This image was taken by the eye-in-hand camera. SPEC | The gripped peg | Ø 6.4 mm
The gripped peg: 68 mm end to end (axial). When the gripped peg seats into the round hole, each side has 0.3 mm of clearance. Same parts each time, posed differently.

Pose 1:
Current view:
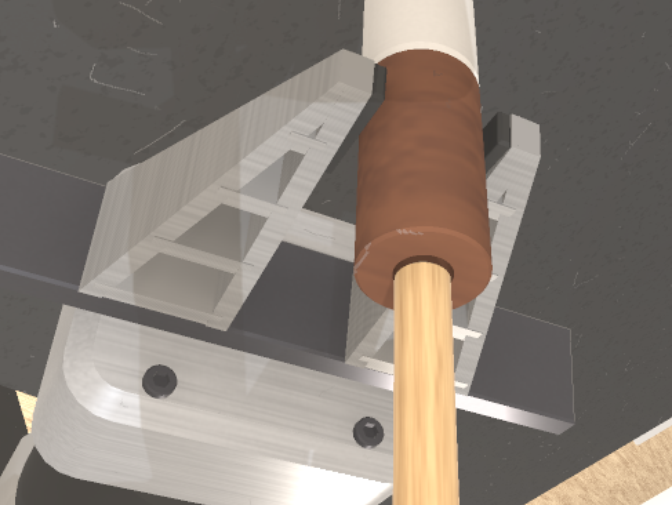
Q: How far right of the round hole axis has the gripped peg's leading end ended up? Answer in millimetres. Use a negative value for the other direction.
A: 0

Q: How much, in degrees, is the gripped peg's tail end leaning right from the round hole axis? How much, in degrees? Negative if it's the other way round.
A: 0

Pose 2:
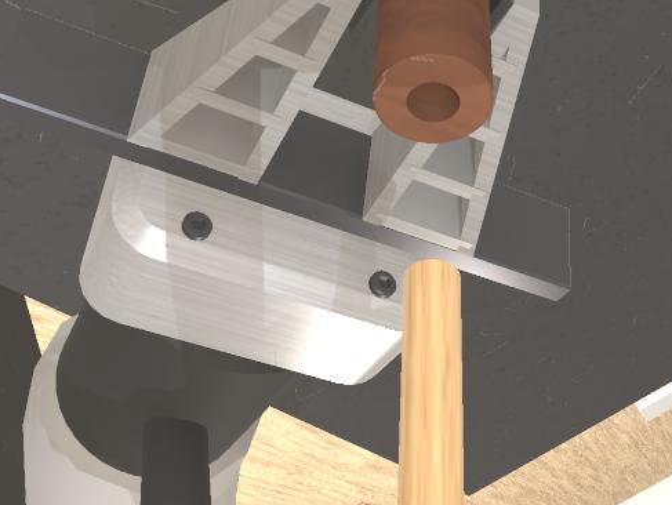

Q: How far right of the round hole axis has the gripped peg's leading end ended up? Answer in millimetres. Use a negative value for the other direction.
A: 0

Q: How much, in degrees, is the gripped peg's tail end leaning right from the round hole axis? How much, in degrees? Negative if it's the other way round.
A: 0

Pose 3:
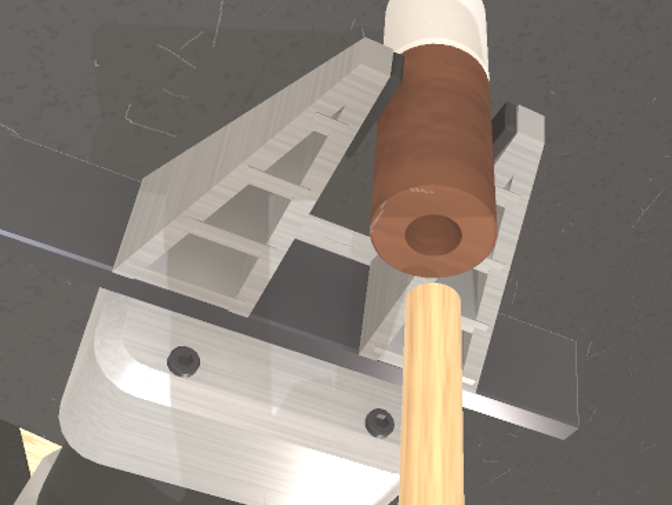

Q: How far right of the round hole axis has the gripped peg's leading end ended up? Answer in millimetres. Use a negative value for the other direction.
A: 0

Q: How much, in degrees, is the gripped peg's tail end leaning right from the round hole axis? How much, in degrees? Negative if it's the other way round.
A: 0

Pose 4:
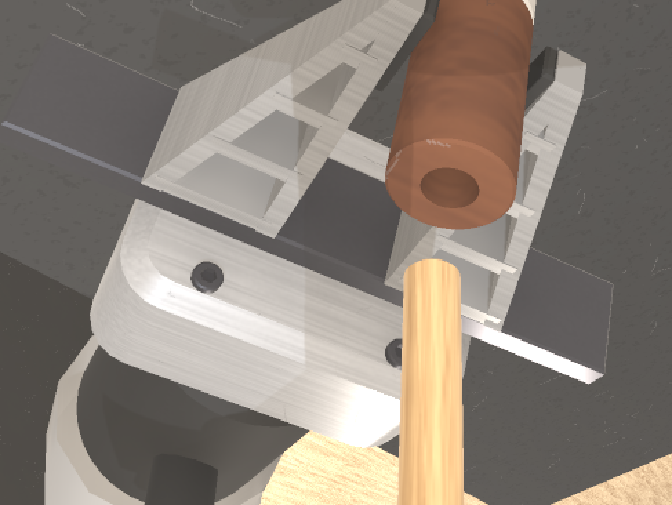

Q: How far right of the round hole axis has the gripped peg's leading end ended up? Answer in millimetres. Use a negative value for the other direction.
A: 0

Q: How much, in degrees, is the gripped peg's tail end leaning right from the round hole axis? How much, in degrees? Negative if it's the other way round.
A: 7

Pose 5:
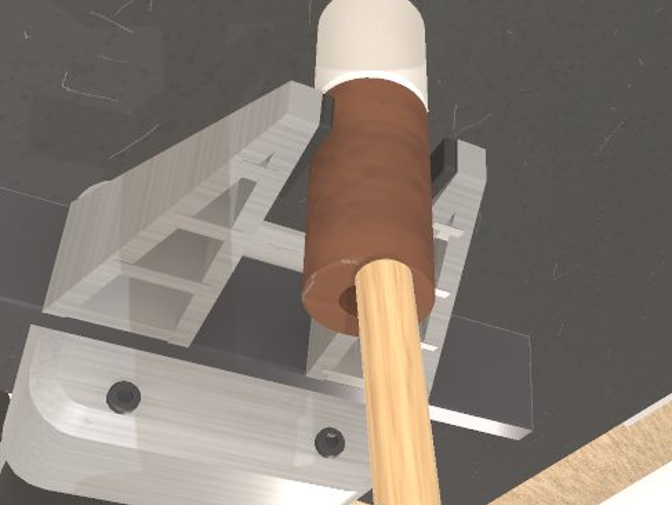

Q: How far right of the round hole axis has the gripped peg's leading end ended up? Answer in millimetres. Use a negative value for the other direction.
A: 2

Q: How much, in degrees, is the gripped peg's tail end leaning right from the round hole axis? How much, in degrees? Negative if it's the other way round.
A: 5

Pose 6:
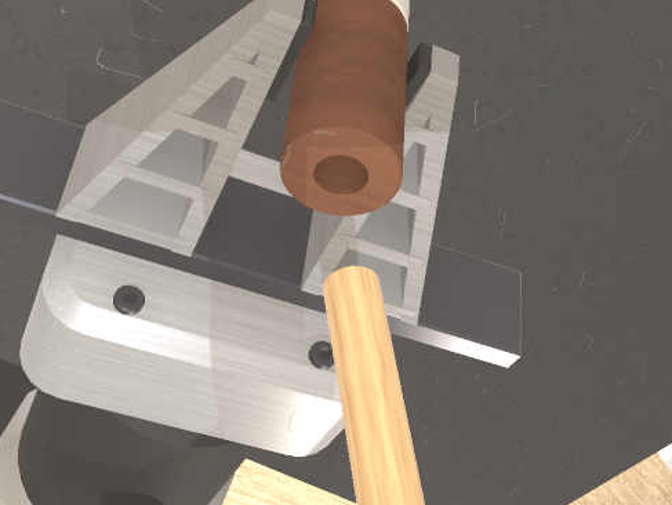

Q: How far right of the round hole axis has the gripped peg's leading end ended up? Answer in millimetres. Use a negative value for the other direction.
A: 2

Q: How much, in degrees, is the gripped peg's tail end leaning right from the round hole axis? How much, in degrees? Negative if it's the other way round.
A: 12
